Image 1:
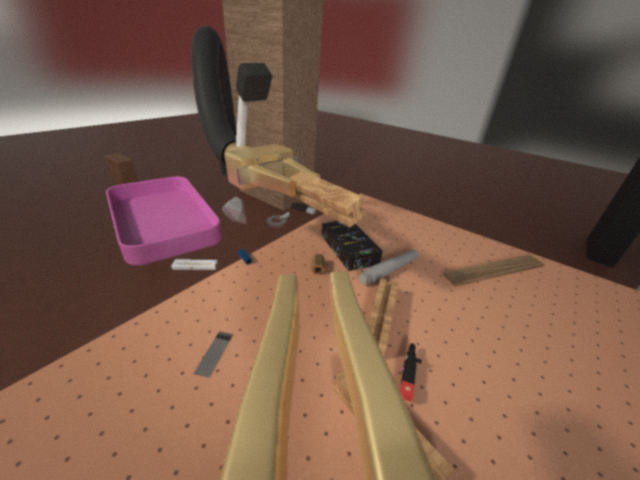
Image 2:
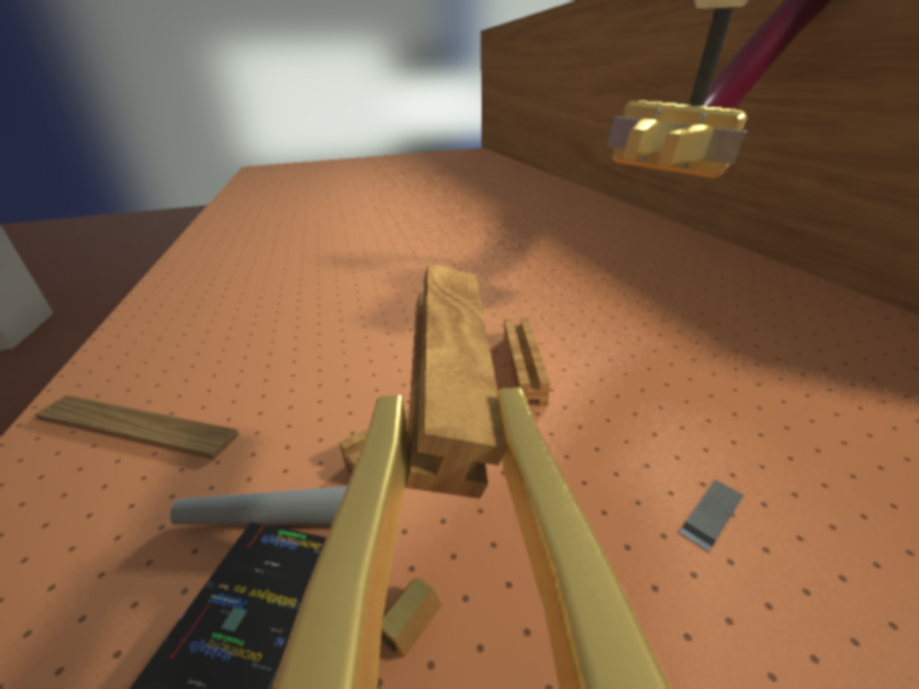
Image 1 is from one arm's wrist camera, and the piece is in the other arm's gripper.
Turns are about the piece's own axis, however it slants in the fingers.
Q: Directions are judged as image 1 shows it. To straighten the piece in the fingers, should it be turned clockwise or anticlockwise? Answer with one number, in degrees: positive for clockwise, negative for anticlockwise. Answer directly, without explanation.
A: 19

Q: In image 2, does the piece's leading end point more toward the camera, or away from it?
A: Away
